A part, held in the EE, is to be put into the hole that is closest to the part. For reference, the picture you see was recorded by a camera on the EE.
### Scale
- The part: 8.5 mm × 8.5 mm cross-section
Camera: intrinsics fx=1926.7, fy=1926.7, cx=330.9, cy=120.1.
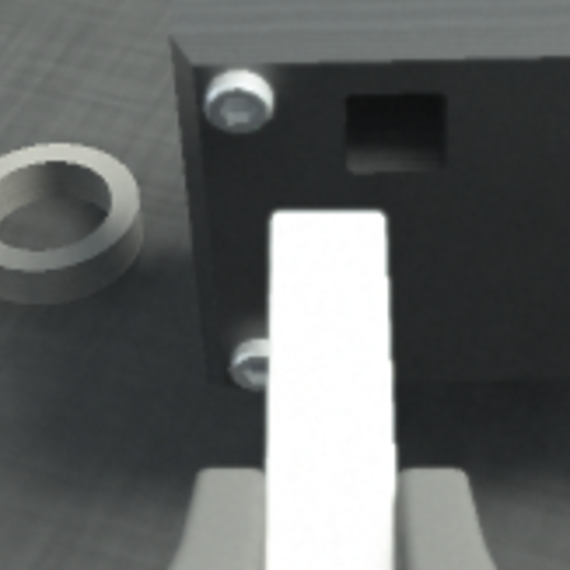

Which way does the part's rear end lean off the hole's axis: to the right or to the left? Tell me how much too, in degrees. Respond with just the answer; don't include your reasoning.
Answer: 1° right

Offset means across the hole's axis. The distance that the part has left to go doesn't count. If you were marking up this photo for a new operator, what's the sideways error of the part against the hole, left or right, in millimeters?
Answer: Left, 6 mm

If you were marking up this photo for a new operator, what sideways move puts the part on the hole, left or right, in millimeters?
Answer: Right, 6 mm

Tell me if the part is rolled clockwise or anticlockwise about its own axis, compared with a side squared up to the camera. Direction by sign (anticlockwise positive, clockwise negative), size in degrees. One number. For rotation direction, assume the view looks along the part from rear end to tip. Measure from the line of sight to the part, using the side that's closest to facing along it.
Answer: 0

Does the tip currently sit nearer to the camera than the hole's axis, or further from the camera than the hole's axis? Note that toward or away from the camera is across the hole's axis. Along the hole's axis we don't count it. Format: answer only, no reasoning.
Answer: nearer

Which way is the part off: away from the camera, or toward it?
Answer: toward

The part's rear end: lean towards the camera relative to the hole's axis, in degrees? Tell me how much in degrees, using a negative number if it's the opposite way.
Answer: 0

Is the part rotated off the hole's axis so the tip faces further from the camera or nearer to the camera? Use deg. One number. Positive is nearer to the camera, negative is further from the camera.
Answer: 0
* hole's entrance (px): (396, 133)
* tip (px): (327, 252)
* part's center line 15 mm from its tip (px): (328, 399)
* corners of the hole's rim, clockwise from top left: (342, 94), (448, 92), (447, 170), (345, 172)
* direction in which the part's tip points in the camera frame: [-0.01, -0.65, 0.76]
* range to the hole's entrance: 16.3 cm
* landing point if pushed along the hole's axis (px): (327, 117)
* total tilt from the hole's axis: 1°
